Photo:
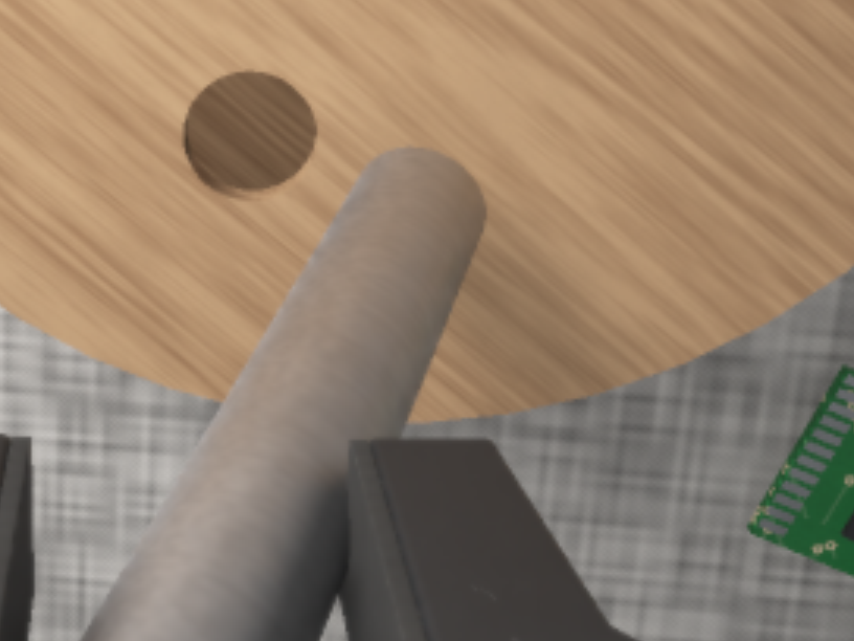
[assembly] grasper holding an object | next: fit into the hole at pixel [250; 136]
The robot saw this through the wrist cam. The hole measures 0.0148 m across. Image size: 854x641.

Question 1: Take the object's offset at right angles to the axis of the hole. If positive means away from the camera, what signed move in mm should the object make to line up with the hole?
-6.9 mm

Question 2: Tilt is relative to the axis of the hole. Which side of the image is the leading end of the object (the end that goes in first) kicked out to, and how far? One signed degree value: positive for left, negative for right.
-19°

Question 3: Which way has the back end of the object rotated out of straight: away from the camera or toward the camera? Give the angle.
Away from the camera, 11°

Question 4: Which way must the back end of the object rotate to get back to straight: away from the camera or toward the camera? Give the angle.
Toward the camera, 11°

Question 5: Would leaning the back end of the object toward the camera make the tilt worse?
No

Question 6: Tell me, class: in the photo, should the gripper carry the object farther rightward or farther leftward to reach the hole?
It should carry it farther leftward.

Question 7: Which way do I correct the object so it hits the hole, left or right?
left
